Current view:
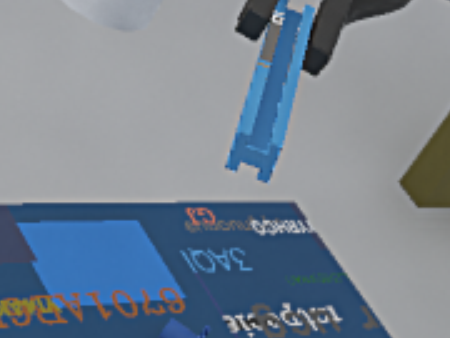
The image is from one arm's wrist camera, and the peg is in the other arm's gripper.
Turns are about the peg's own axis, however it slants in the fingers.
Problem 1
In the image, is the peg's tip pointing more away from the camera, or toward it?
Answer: toward

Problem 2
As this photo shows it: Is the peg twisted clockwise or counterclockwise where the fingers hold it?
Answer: counterclockwise

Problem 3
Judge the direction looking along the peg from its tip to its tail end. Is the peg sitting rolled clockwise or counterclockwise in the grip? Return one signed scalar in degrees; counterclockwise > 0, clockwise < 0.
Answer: 10
